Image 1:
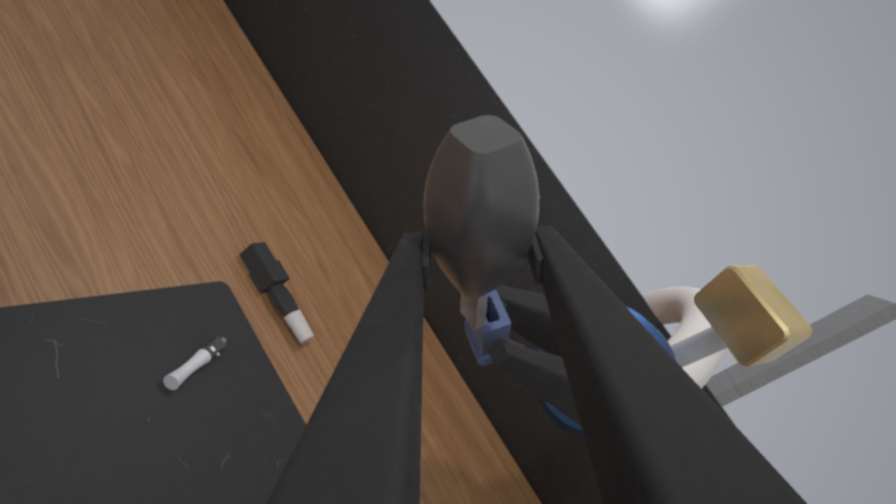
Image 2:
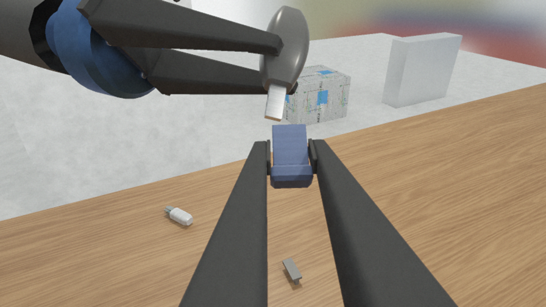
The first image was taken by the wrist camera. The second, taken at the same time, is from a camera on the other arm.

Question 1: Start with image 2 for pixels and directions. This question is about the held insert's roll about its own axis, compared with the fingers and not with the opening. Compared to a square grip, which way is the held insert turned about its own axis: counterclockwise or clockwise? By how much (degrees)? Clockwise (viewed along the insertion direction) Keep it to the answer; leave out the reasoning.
30.9° counterclockwise
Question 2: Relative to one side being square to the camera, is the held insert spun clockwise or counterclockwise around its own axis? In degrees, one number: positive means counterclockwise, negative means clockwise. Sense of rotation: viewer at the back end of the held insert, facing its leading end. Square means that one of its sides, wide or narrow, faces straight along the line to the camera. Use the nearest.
9.1
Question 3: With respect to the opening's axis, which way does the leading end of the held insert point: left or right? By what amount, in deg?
10.1° left
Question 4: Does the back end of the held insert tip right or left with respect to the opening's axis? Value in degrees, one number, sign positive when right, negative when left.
10.1
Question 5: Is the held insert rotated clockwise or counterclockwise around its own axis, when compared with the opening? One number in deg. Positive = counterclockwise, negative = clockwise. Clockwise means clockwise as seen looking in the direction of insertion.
14.1
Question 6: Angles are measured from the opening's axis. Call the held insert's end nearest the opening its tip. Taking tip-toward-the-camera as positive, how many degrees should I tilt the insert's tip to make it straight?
5.7 degrees
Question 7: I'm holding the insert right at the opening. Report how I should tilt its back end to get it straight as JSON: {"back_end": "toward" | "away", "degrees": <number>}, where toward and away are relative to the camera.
{"back_end": "away", "degrees": 5.7}
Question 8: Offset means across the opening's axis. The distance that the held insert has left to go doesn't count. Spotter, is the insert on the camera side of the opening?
No
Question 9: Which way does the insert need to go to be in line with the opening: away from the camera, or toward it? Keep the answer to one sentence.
It needs to go toward the camera.
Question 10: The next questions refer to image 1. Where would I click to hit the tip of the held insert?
(472, 318)
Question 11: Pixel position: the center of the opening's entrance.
(489, 309)
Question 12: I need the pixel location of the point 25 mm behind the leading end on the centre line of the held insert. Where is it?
(476, 263)
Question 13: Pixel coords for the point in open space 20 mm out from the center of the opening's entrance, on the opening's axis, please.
(491, 279)
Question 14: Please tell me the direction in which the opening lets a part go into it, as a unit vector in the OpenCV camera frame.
[0.03, 0.56, 0.82]
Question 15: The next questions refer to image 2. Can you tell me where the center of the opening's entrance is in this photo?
(288, 130)
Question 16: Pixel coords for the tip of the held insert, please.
(272, 118)
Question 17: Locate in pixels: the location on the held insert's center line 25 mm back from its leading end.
(279, 77)
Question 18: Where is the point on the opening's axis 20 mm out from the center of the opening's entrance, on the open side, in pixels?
(286, 95)
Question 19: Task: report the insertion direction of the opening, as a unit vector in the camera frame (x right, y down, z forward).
[0.03, 0.90, -0.44]
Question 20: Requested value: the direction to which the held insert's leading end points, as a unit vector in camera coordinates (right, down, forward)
[-0.14, 0.93, -0.33]
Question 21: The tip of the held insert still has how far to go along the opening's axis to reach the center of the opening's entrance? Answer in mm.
12 mm
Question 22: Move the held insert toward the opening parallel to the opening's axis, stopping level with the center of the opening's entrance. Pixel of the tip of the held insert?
(273, 139)
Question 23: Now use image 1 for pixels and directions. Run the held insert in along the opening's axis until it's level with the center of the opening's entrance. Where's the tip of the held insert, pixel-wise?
(472, 334)
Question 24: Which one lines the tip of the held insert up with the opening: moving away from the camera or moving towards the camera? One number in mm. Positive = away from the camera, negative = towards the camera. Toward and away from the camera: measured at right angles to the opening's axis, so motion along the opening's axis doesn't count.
10
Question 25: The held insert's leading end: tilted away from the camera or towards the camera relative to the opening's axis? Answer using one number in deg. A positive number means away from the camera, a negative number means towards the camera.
-11.5
